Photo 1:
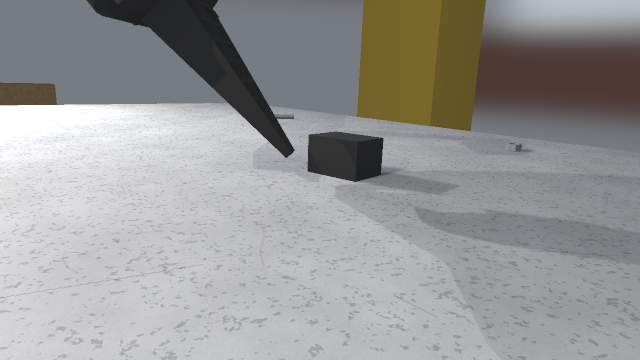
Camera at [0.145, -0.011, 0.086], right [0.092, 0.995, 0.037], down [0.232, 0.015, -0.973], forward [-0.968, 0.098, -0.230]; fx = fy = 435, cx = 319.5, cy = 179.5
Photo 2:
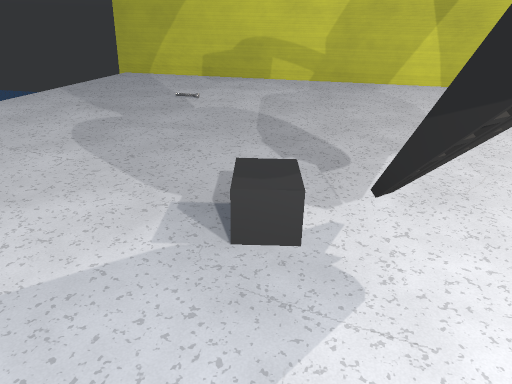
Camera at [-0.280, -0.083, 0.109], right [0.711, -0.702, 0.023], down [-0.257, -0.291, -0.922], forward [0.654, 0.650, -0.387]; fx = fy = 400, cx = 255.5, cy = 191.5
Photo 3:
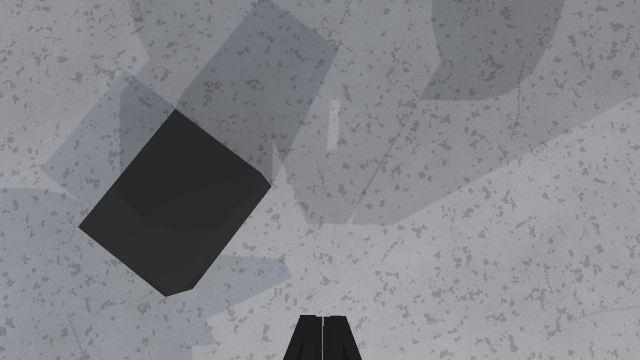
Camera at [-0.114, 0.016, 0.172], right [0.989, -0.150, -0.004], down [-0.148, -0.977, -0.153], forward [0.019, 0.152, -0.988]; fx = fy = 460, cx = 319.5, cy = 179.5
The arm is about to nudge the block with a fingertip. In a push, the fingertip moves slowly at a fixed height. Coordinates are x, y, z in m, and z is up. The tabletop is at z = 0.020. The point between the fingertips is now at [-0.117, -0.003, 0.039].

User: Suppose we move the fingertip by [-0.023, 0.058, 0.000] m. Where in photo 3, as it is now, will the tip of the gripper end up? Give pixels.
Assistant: [216, 132]

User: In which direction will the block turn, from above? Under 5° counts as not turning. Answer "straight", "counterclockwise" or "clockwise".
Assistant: counterclockwise
